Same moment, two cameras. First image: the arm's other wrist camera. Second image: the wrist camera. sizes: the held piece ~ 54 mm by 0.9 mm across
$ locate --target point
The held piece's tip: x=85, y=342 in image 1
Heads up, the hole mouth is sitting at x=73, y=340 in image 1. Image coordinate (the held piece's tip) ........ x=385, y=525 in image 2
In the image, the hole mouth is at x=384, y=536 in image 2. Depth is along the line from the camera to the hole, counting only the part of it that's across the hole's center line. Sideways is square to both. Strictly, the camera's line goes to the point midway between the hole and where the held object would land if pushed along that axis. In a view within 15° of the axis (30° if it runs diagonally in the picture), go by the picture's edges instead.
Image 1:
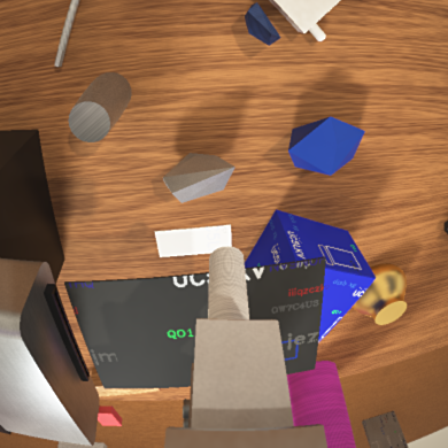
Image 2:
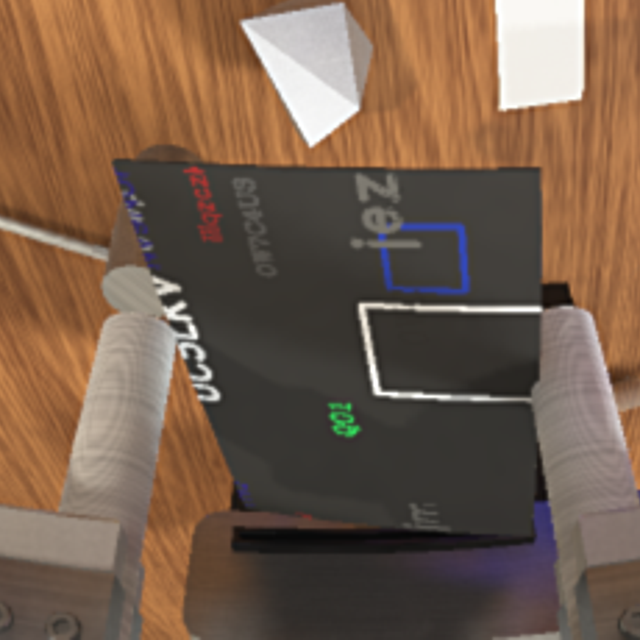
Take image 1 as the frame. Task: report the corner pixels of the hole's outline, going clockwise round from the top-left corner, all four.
x=57, y=292, x=88, y=373, x=88, y=376, x=55, y=295

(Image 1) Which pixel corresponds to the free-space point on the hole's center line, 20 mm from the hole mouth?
x=126, y=344

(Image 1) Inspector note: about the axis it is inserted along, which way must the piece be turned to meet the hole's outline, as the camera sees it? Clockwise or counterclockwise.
counterclockwise

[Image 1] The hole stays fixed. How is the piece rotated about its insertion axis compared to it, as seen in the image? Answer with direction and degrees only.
clockwise 13 degrees

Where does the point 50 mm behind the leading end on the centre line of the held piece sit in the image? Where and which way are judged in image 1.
x=221, y=335

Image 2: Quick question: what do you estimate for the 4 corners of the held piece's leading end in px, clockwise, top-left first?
x=254, y=506, x=525, y=532, x=524, y=536, x=253, y=510

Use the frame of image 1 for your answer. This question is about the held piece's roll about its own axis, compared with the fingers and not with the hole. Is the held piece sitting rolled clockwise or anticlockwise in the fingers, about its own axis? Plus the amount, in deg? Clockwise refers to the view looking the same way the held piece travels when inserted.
clockwise, 13°

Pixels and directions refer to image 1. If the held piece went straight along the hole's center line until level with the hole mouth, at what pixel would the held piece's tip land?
x=73, y=341

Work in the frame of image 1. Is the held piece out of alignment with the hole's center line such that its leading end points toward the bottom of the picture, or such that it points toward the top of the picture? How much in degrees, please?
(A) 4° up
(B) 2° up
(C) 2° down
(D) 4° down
D

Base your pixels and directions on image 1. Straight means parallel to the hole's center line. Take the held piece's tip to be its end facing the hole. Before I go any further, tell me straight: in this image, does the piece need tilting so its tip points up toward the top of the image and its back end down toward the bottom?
Yes

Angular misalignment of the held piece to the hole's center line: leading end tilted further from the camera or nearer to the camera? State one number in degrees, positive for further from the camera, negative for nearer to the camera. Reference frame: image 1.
6

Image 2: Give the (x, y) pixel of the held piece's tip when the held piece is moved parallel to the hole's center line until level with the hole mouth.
x=384, y=536

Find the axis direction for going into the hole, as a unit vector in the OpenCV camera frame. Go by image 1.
[-1.00, -0.01, -0.08]

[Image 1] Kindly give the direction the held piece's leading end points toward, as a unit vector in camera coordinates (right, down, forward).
[-0.99, 0.10, -0.03]
